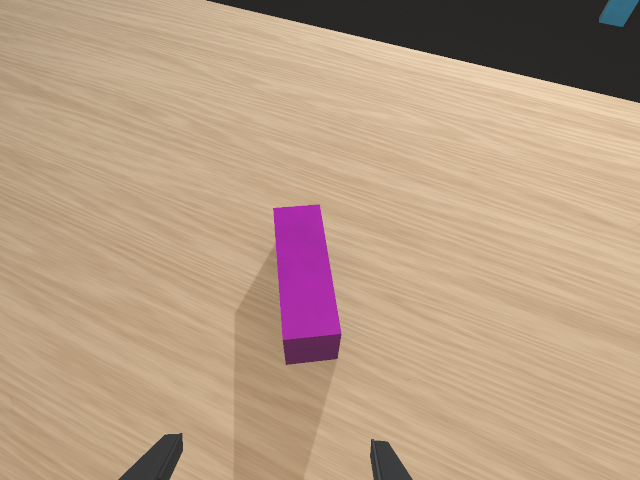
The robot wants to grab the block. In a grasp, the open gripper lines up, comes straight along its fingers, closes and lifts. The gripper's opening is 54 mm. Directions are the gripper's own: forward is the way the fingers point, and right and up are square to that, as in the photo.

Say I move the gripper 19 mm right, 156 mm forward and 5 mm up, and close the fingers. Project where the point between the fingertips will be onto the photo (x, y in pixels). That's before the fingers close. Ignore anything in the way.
(331, 271)

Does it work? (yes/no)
no

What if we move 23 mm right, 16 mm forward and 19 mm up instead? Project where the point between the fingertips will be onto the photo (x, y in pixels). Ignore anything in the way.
(355, 357)

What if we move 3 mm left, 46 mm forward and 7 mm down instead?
(282, 376)
